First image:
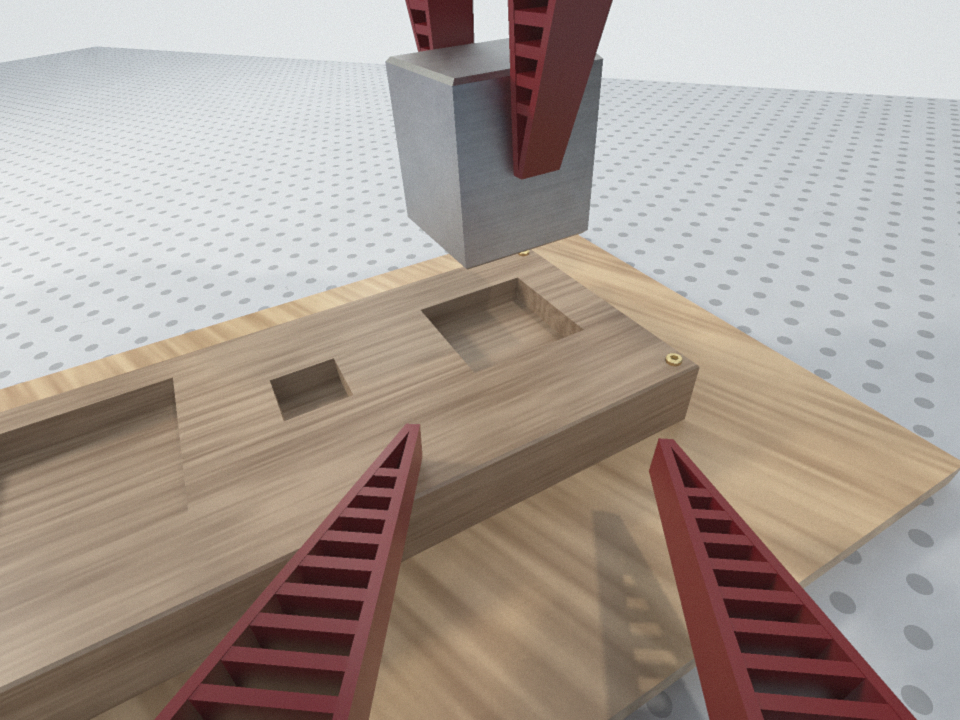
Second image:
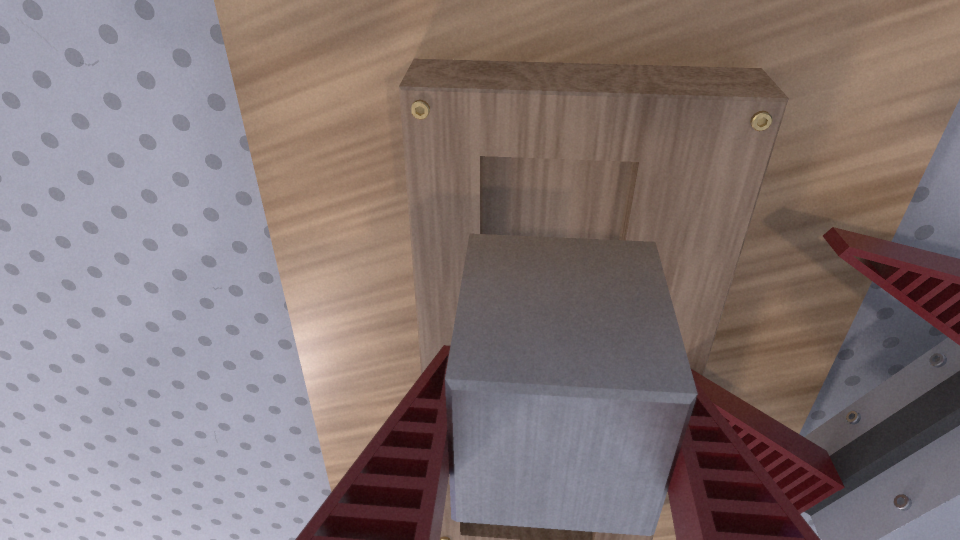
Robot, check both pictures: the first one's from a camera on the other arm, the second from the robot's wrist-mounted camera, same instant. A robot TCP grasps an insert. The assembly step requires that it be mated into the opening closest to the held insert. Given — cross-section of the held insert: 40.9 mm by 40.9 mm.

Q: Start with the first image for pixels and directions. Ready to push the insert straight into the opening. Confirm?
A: No. Shift the insert 0.06 cm right. Then push it straight in.

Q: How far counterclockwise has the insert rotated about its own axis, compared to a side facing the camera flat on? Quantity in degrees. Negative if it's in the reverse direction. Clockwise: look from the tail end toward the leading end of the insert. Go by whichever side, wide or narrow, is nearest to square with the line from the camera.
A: 29
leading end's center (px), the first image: (493, 226)
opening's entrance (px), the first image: (498, 319)
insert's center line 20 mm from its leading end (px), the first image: (491, 161)
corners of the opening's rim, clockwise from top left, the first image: (420, 309), (517, 277), (584, 329), (474, 373)
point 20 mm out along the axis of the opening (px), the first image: (496, 269)
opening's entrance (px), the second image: (553, 226)
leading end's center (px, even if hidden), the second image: (554, 305)
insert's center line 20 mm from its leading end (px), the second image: (556, 364)
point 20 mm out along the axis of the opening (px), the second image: (554, 266)
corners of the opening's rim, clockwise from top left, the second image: (479, 156), (639, 162), (617, 288), (479, 281)
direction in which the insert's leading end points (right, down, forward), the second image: [0.08, -0.59, 0.80]
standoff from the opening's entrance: 3.53 cm
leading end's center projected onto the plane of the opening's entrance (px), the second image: (552, 228)
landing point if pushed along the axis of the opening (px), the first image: (496, 319)
